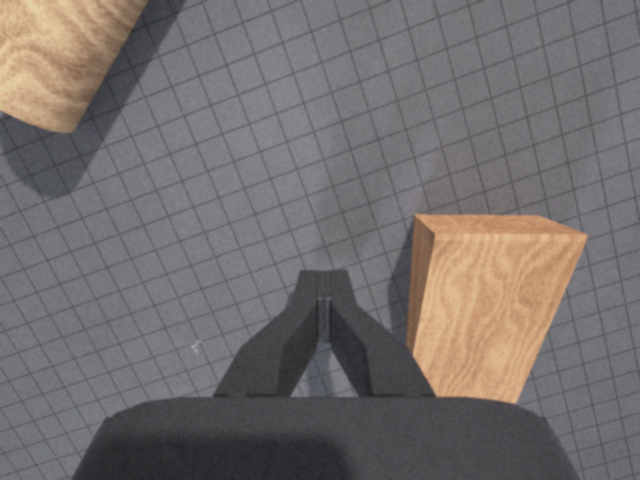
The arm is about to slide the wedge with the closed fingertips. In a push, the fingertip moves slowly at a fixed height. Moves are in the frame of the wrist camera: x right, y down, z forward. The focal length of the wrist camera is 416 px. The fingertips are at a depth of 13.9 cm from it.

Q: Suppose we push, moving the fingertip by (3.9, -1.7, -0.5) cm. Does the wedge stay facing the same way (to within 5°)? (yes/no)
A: no
